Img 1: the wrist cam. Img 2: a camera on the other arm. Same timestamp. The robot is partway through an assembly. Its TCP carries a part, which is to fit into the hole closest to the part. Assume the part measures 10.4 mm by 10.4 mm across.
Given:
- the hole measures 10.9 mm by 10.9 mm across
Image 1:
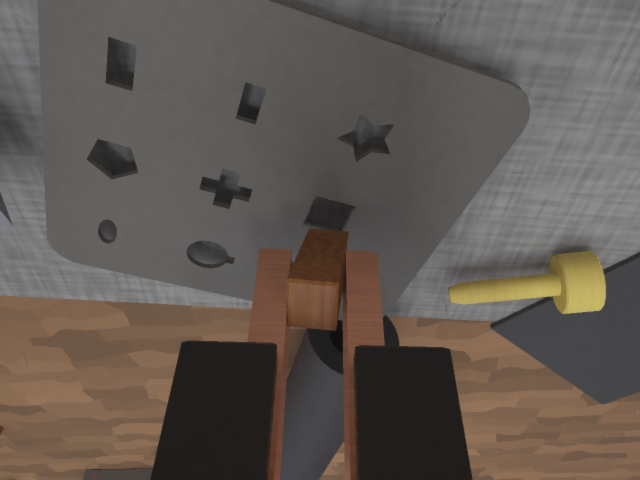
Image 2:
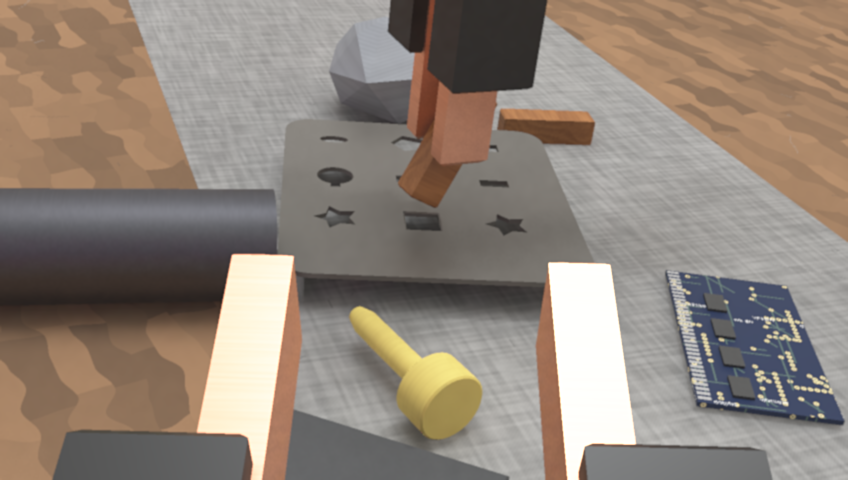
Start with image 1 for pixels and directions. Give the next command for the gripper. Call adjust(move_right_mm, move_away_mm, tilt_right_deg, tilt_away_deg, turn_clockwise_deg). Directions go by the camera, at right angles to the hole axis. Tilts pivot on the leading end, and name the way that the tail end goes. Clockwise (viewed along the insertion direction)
adjust(0.2, -3.1, 5, 29, 18)
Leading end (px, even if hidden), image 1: (328, 248)
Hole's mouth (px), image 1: (329, 216)
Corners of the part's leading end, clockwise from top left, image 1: (311, 230), (346, 232), (344, 265), (310, 263)
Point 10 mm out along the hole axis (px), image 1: (328, 243)
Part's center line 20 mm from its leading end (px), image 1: (320, 274)
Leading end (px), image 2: (416, 196)
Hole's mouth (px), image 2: (422, 221)
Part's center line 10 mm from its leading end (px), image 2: (432, 169)
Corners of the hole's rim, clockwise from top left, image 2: (404, 211), (438, 213), (441, 230), (406, 228)
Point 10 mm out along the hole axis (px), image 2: (426, 192)
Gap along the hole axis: 8.9 mm
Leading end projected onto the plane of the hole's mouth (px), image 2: (413, 221)
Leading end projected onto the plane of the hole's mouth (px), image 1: (328, 224)

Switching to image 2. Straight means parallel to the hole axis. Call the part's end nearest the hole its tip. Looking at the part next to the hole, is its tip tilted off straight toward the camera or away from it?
Its tip is tilted off toward the camera.

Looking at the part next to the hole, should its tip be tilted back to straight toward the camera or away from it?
Its tip should be tilted back away from the camera.
